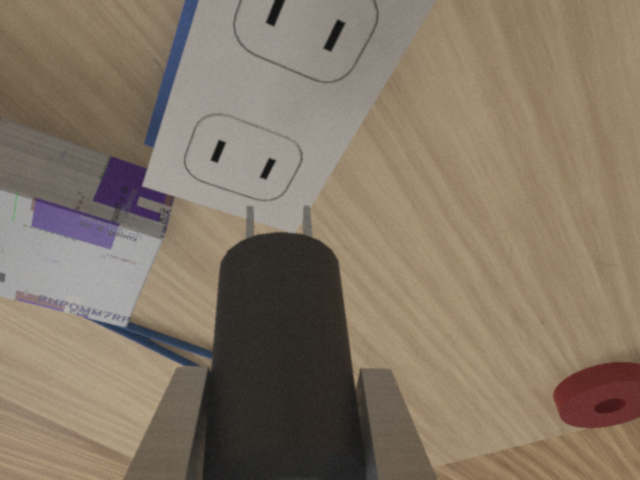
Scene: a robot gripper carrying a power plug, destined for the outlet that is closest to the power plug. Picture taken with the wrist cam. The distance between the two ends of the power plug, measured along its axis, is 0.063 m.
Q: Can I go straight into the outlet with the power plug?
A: No. Tilt the power plug's tail end 3° left, pivoting on its tip. Turn it 22° clockwise, as seen from its tail end. Shift the power plug 9.3 mm left and 3.2 mm closer to the camera. Then slide it straight in.

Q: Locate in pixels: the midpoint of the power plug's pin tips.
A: [278, 215]

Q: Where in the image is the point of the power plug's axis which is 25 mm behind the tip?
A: [280, 300]

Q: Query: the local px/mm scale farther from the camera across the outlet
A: 3.3

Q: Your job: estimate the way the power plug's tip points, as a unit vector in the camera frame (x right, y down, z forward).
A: [-0.07, -0.70, 0.71]

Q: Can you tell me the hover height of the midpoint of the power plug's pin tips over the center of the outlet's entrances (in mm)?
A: 15.0

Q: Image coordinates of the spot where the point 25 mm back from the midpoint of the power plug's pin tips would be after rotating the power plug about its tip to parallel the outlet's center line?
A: [274, 300]

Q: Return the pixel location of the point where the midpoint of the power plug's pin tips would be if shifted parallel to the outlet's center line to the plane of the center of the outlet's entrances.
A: [280, 174]
